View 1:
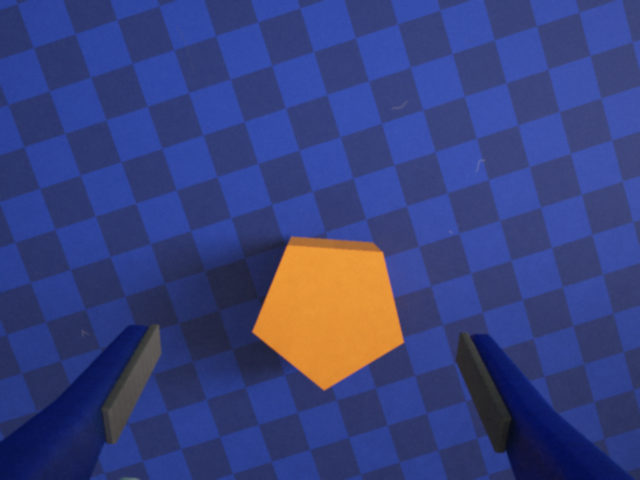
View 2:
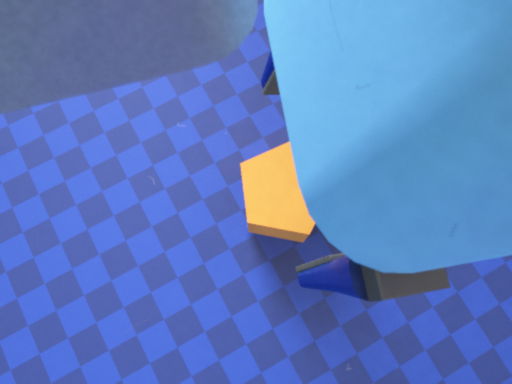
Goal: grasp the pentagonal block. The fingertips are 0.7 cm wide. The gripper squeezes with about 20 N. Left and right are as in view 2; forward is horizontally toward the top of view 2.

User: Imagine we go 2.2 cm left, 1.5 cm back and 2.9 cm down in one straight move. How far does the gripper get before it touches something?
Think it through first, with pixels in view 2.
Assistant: Path of the gripper's tip: (287, 176) to (229, 231)
Height above the table: 6.3 cm to 3.4 cm
Nothing is in the way.
Answer: All the way
